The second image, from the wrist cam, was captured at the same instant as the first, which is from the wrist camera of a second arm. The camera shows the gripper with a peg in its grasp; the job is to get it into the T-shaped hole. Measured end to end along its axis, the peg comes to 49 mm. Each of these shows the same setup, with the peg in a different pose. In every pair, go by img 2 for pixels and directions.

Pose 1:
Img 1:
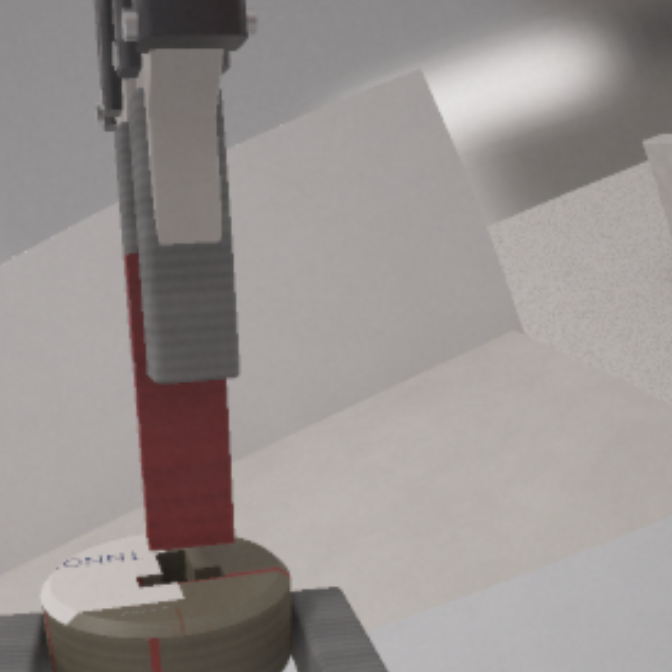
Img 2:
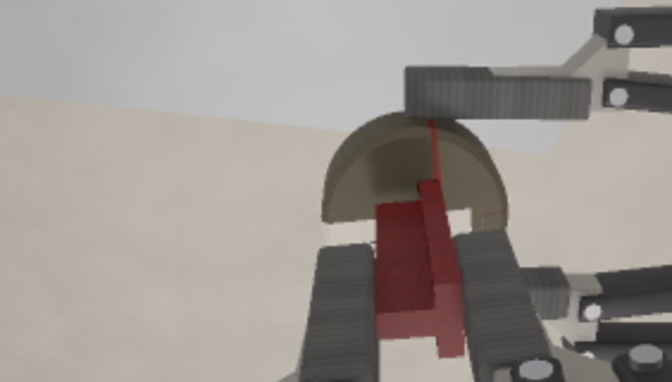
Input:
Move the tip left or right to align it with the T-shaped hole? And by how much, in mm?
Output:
0 mm
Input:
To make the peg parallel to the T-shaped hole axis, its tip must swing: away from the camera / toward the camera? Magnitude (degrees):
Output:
Toward, 0.7°
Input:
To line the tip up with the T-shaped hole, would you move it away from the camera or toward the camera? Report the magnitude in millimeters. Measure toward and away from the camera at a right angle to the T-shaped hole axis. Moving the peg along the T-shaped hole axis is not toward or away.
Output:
Away, 2 mm
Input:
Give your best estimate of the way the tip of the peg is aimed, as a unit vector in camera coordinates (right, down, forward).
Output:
[-0.07, -0.33, 0.94]

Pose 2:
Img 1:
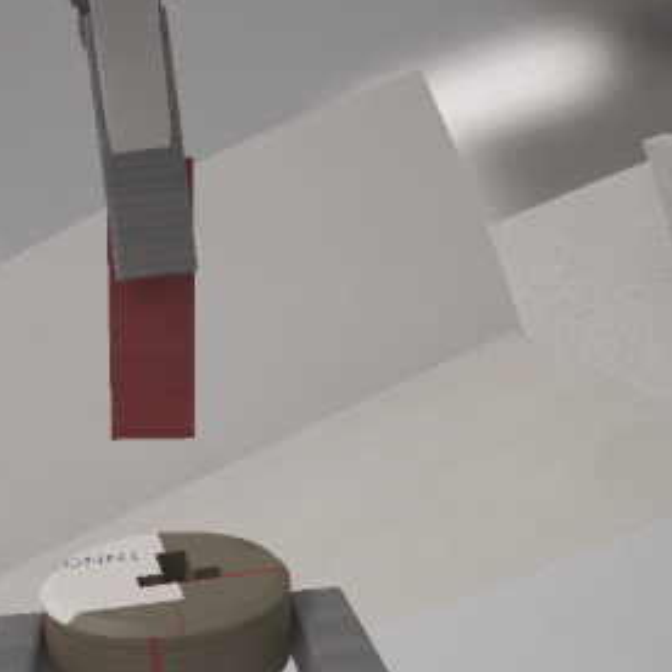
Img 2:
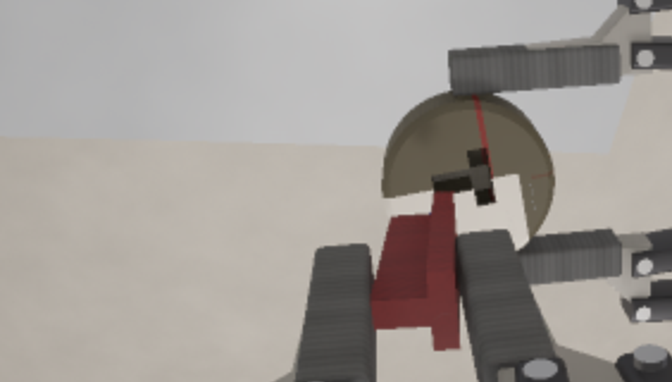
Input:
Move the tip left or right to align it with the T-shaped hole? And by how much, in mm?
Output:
Right, 10 mm
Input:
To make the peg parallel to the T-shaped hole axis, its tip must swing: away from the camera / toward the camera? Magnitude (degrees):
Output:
Toward, 4.1°
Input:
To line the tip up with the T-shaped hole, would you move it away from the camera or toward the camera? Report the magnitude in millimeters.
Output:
Toward, 2 mm
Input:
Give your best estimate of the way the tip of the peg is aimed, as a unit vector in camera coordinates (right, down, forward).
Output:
[0.02, -0.23, 0.97]

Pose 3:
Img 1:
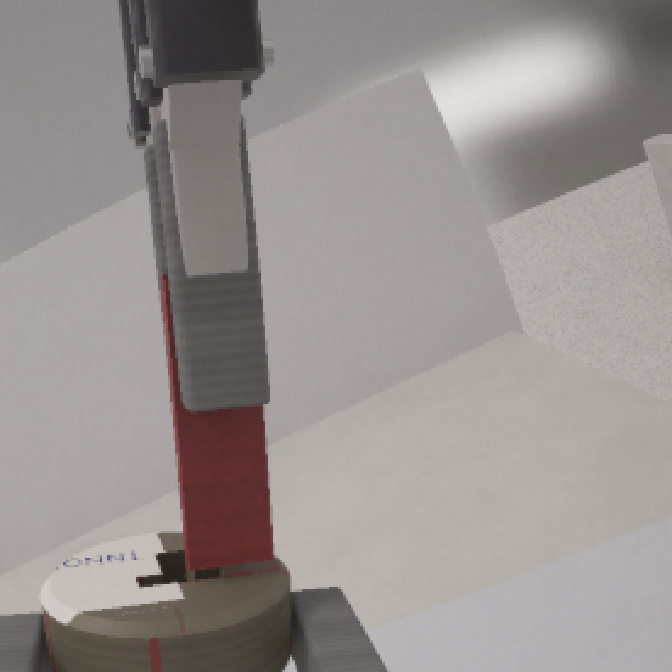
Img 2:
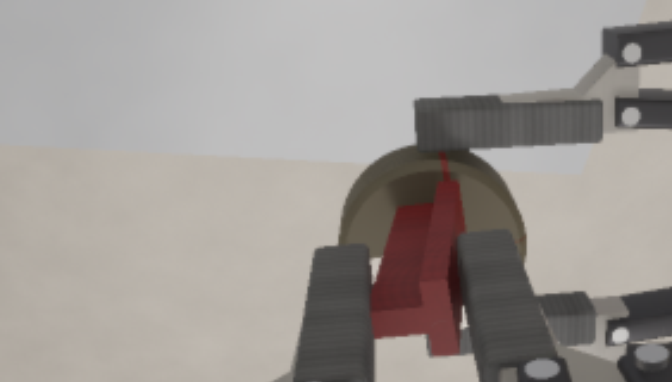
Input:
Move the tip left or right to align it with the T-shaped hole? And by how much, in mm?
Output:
Left, 2 mm
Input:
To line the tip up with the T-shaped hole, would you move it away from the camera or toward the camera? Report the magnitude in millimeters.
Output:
Away, 8 mm
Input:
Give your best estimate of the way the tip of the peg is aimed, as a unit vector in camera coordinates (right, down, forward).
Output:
[0.07, -0.32, 0.95]

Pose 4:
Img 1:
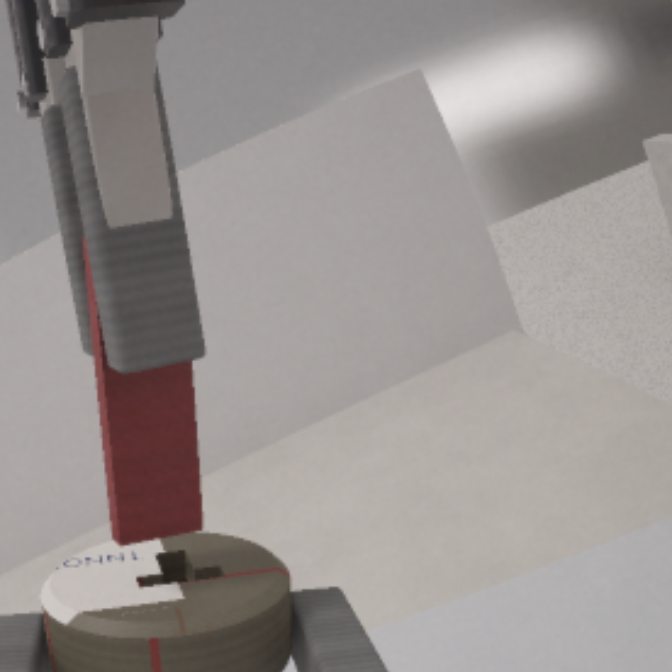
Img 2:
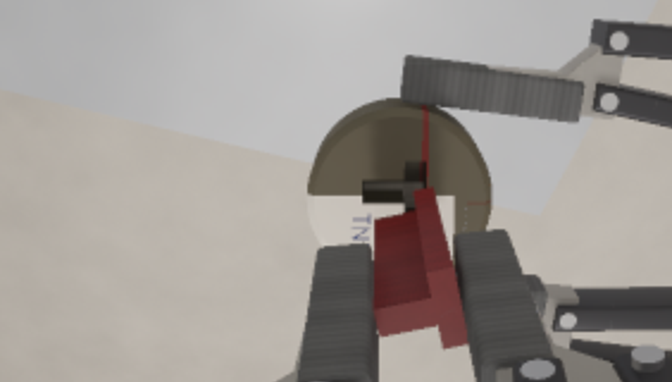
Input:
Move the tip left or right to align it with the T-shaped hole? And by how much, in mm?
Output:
Left, 2 mm
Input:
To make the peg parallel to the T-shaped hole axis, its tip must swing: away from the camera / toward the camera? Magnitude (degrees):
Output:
0.0°
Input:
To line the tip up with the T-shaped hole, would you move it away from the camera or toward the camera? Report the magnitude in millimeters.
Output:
Toward, 5 mm
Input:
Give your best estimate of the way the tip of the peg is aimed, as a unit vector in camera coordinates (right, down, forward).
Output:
[-0.07, -0.25, 0.97]

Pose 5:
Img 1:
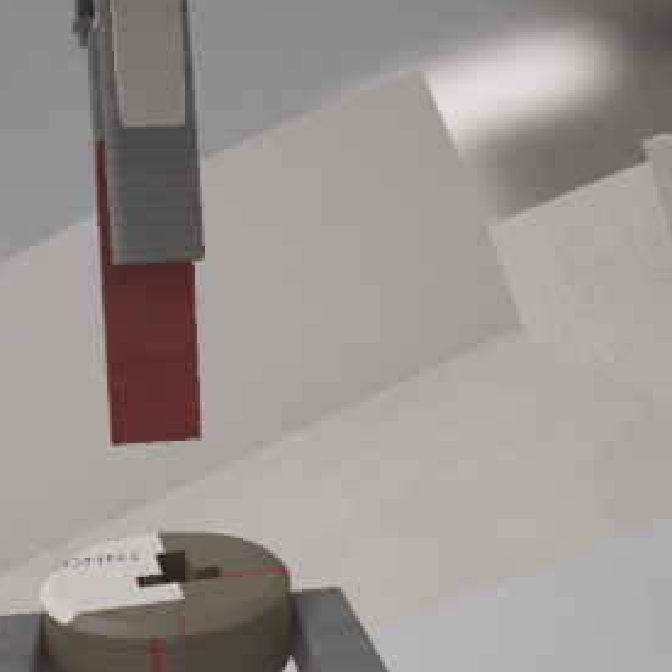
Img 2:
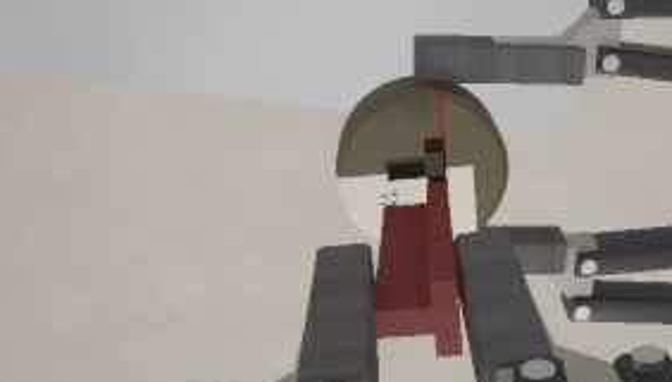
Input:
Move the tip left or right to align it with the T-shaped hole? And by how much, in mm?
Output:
Right, 1 mm
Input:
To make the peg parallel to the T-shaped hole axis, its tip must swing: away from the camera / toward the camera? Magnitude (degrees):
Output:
Toward, 2.2°
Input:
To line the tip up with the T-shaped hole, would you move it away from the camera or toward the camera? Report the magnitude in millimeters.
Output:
Toward, 2 mm
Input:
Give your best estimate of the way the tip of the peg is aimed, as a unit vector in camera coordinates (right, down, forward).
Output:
[-0.02, -0.32, 0.95]
